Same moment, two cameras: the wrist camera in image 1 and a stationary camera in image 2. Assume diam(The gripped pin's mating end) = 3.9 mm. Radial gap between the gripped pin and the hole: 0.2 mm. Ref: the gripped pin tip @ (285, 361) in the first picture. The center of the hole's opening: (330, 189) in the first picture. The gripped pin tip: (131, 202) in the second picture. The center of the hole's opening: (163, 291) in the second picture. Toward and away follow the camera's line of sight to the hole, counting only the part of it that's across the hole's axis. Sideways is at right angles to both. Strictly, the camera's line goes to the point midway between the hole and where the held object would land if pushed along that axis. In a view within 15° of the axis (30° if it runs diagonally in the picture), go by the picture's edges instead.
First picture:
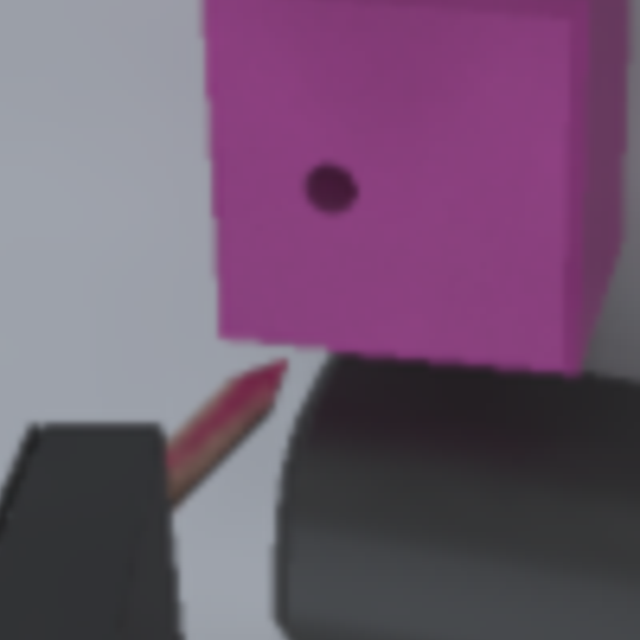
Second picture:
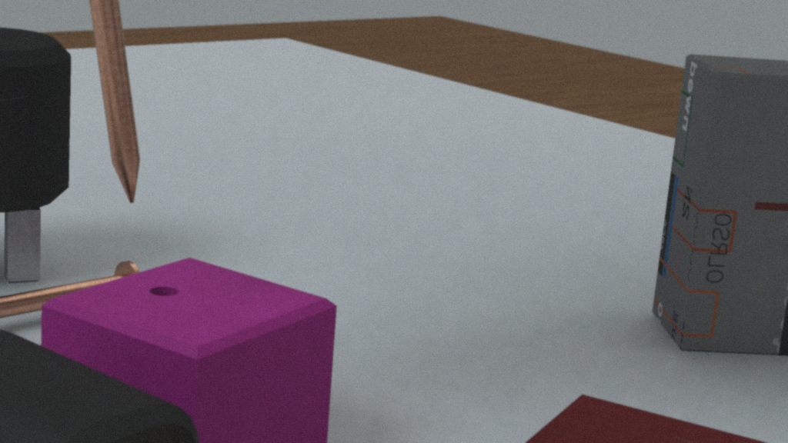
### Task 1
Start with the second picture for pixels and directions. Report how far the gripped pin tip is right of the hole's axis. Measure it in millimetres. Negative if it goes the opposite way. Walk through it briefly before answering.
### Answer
Tip at (131, 202), hole at (163, 291)
Gap along the axis ≈ 14.6 mm
Pushed straight in, it lands at (128, 302)
Its miss has a component of 34.6 px left
Scale that way ≈ 7.14 px/mm
Offset = 34.6 / 7.14 = 4.8 mm
=> -4.8
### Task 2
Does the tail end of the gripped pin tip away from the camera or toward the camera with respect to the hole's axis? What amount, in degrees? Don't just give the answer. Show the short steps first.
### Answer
If it were straight, the gripped pin would be seen about 75° from end-on
It's seen about 82° from end-on
Its tail end leans 82 - 75 = 7° away from the camera, so its tip points toward the camera
=> 7 degrees away
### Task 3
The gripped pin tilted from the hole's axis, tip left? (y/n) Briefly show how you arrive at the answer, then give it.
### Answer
Tip at (131, 202)
20 mm back along its center line: (111, 57)
If it were straight, that would be at (136, 58)
The difference has a component of 24.8 px left
At about 7.58 px/mm, that's 24.8 / 7.58 = 3.3 mm
Its tail end leans asin(3.3 / 20) = 9° that way, so its tip points right
=> no
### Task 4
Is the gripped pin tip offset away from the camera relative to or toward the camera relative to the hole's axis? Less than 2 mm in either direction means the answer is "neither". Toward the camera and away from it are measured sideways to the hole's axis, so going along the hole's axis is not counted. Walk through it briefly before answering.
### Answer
The second picture: tip at (131, 202), hole at (163, 291)
The first picture: tip at (285, 361), hole at (330, 189)
Let g be the gap along the axis, d the offset away from the second picture's camera, and s the offset to the right in the second picture
s ≈ -4.8 mm
In the second picture it looks 12.0 mm out along the axis: 0.95 g + 0.32 d = 12.0
In the first picture it looks 3.7 mm across the axis (right is positive): -0.95 d + 0.3 s = 3.7
Solving: g = 14.5 mm, d = -5.4 mm
=> toward
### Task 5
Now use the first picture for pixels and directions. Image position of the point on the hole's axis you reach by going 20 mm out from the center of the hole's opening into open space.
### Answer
(260, 303)
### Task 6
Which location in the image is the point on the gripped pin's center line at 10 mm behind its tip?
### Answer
(220, 426)
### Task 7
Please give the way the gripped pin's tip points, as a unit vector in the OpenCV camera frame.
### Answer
[0.33, -0.47, 0.82]
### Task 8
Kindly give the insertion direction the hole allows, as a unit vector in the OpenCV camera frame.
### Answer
[0.13, -0.48, 0.87]
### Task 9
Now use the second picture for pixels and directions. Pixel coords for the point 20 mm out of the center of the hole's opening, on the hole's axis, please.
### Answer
(168, 156)
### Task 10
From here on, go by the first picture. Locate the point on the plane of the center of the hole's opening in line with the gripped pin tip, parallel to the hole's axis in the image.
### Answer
(334, 276)
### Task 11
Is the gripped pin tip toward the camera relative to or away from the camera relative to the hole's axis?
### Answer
away
